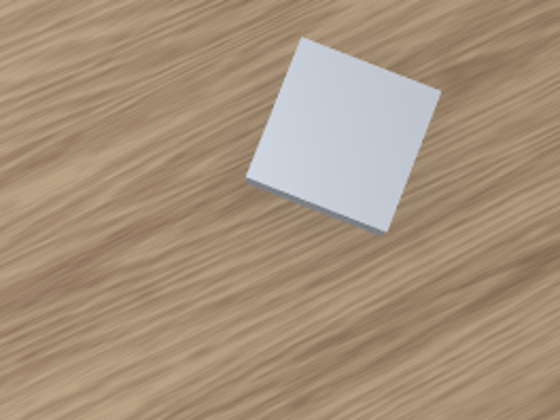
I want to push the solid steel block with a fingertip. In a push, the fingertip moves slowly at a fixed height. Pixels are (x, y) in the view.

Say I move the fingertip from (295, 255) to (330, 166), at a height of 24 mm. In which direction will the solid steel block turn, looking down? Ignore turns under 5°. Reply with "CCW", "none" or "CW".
none
